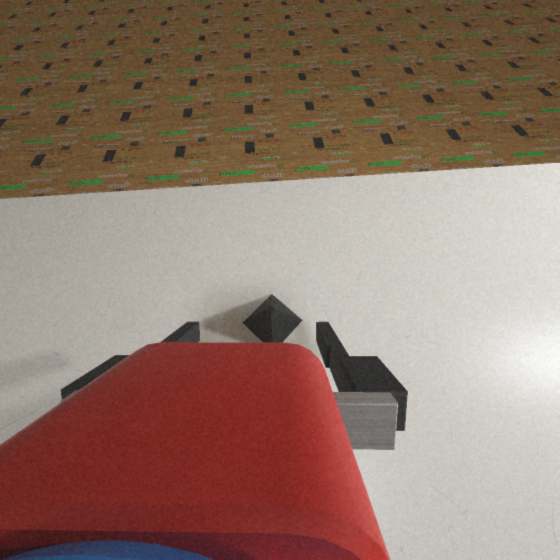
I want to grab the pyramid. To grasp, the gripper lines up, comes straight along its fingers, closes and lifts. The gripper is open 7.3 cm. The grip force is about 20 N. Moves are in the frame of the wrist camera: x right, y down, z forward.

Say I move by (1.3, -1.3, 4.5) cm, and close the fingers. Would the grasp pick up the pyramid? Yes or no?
No
